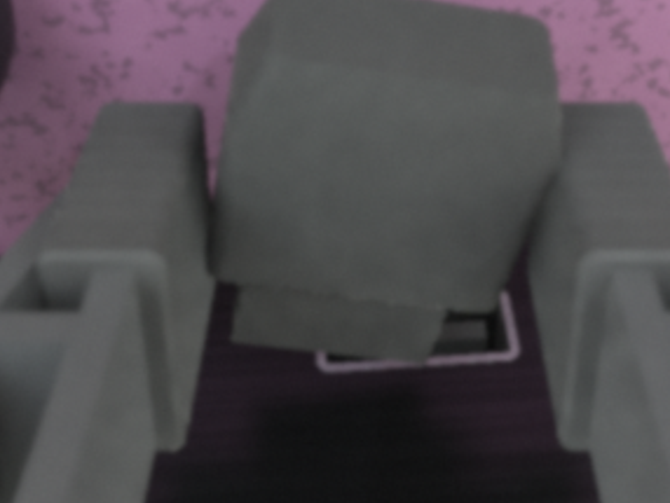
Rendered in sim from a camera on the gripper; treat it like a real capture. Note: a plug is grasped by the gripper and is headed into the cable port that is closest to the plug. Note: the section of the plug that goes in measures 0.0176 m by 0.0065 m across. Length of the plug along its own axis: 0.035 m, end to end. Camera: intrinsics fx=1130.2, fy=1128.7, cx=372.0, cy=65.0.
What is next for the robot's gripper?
Swing the plug's rear end 12° left, pivoting on its tip. Roll it 4° counterclockwise, as seen from its rear end. Shift the plug 8.0 mm right and 5.2 mm away from the camera. Then slide it straight in.
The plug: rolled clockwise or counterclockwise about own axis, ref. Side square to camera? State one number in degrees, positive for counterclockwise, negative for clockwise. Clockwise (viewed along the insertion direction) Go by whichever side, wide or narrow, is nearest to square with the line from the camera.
12
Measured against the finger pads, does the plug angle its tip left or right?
left
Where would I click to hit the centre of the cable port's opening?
[415, 328]
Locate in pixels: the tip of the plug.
[330, 324]
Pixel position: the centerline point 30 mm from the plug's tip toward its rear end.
[401, 84]
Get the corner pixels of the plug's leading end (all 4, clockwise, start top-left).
[237, 283], [423, 306], [426, 366], [230, 343]
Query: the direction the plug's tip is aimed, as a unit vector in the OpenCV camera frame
[-0.20, 0.73, 0.65]
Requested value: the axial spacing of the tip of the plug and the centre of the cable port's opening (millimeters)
8.0 mm
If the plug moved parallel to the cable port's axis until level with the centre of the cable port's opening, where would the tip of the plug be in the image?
[332, 374]
